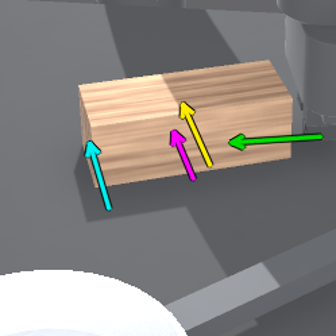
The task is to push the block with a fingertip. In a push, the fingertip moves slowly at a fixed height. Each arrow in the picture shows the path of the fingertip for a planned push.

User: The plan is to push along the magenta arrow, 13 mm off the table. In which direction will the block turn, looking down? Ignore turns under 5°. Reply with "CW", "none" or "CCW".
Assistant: CW
